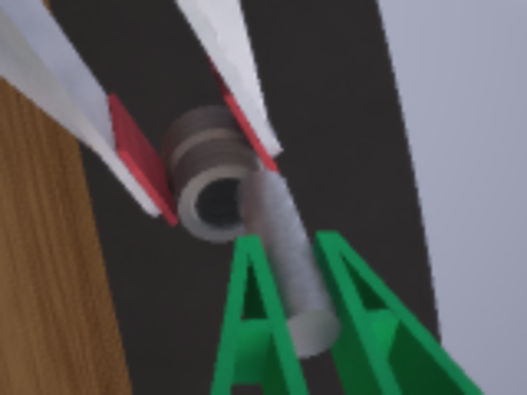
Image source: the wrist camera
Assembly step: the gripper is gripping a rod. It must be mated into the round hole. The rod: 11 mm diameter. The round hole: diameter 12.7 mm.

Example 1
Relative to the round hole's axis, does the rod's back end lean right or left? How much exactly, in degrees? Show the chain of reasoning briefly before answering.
Leading end at [260, 191]
30 mm back along its center line: [291, 281]
If it were straight, that would be at [291, 281]
The difference has a component of 0.0 px left
At about 5.56 px/mm, that's 0.0 / 5.56 = 0.0 mm
Its back end leans asin(0.0 / 30) = 0° that way
Answer: 0 degrees
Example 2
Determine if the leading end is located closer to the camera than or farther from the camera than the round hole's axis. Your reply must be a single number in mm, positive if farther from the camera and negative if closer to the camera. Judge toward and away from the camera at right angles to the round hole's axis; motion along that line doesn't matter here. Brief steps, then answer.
Leading end at [260, 191], round hole at [224, 204]
Gap along the axis ≈ 2.8 mm
Pushed straight in, it lands at [258, 184]
Its miss has a component of 8.7 px closer to the camera
Scale that way ≈ 3.75 px/mm
Offset = 8.7 / 3.75 = 2.3 mm
Answer: -2.3
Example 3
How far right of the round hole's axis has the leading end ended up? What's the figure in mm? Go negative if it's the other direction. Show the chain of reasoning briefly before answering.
Leading end at [260, 191], round hole at [224, 204]
Gap along the axis ≈ 2.8 mm
Pushed straight in, it lands at [258, 184]
Its miss has a component of 38.3 px right
Scale that way ≈ 4.65 px/mm
Offset = 38.3 / 4.65 = 8.2 mm
Answer: 8.2
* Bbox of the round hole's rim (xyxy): [195, 180, 253, 228]
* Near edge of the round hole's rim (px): [216, 181]
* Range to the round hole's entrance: 17.3 cm
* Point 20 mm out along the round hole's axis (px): [239, 261]
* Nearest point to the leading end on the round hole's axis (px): [226, 212]
